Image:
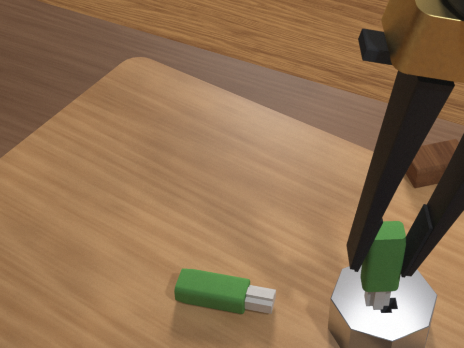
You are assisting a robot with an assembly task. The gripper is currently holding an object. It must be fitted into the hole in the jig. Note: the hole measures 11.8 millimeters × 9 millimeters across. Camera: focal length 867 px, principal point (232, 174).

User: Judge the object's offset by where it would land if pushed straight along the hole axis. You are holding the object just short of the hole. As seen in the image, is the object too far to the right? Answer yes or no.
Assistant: No
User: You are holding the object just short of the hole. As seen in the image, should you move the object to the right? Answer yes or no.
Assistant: Yes
